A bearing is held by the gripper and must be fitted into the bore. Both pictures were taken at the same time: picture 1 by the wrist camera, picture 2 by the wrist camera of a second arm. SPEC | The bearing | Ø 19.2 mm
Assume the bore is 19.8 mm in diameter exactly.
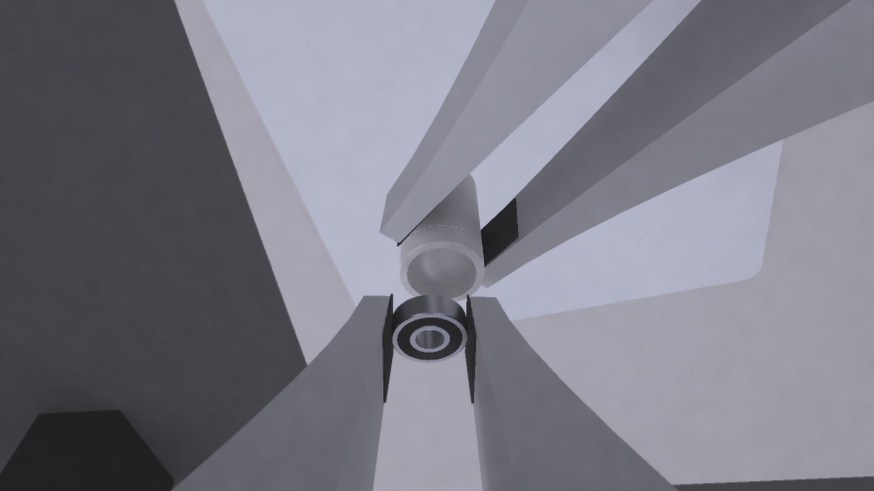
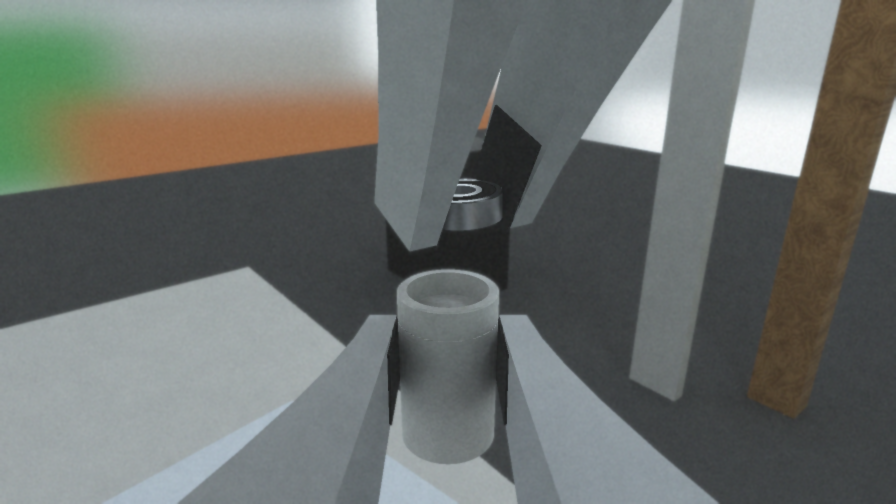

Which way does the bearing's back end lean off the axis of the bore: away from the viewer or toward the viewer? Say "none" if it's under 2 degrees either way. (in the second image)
none
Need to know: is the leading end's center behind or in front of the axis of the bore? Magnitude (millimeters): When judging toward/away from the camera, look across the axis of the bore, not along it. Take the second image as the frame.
1.8 mm behind
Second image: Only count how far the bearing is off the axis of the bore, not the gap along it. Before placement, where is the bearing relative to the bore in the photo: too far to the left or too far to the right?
It's too far to the right.
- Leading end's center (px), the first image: [429, 321]
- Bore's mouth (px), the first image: [441, 275]
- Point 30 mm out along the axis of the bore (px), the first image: [442, 360]
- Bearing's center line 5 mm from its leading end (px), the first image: [429, 336]
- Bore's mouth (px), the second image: [447, 288]
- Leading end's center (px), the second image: [460, 215]
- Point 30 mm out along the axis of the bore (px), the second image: [447, 164]
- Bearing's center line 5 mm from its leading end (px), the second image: [460, 195]
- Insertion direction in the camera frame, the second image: [0.00, 0.93, 0.36]
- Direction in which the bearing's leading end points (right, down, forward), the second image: [0.04, 0.92, 0.38]
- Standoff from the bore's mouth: 17.6 mm
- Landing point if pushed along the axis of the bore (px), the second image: [460, 285]
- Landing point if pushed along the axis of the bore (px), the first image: [429, 274]
